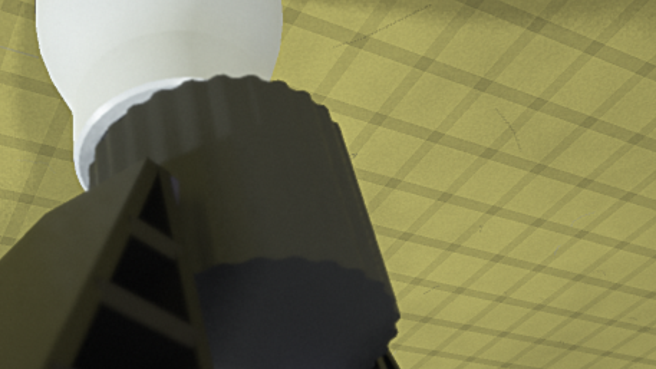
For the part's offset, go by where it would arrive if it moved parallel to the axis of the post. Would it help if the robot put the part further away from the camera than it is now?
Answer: Yes
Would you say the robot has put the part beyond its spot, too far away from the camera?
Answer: No
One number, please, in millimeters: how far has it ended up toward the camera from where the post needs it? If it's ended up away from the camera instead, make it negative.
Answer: +2.7 mm
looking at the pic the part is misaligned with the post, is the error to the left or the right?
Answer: to the right
